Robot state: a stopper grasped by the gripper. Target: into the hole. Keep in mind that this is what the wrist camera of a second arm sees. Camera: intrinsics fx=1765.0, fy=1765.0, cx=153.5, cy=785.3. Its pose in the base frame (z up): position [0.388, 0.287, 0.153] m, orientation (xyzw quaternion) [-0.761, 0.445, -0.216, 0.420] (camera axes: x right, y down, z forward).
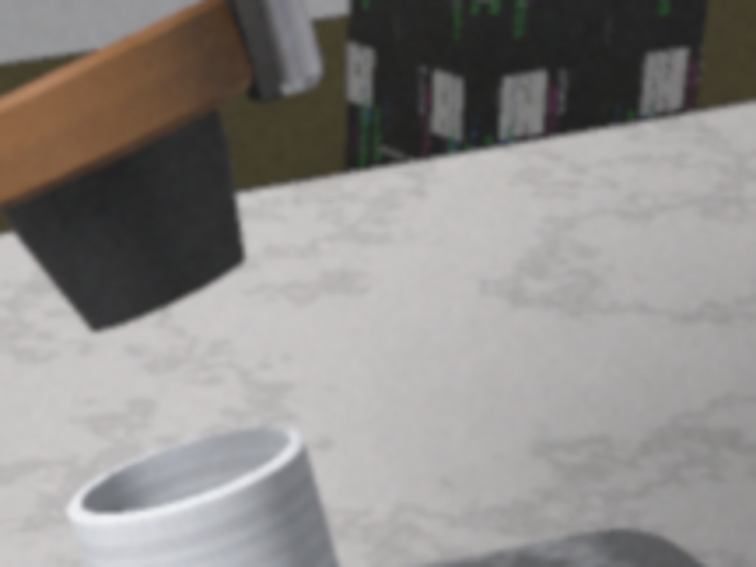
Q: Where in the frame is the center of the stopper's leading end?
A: [167, 293]
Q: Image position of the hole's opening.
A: [184, 470]
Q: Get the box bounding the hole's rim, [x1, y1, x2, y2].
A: [79, 429, 289, 514]
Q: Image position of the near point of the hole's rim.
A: [191, 498]
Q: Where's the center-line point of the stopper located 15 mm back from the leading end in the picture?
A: [112, 167]
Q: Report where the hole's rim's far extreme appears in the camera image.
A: [177, 445]
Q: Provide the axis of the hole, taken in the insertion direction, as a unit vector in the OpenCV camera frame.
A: [0.30, 0.87, 0.40]
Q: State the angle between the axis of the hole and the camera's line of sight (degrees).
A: 76
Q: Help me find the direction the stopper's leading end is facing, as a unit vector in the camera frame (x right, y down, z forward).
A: [0.41, 0.83, 0.37]
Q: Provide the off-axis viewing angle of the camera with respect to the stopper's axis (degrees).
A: 82
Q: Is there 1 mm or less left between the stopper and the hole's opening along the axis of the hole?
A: No
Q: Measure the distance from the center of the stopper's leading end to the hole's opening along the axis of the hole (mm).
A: 20.1
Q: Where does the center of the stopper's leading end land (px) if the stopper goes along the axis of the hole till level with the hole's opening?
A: [217, 459]
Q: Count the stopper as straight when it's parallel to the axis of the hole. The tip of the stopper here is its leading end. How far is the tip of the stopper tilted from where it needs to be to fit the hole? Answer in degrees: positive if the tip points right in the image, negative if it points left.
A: +7°
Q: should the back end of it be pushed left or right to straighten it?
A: right
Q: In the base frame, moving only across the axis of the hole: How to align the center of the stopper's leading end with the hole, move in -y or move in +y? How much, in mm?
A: 3.2 mm +y
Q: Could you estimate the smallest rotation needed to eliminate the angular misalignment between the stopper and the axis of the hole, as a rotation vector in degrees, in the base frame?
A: [6, 3, -1]
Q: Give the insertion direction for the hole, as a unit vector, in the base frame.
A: [0.00, -0.30, -0.95]
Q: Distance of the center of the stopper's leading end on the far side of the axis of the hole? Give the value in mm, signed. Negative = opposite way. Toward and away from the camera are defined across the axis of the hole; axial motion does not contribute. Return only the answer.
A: 0.0
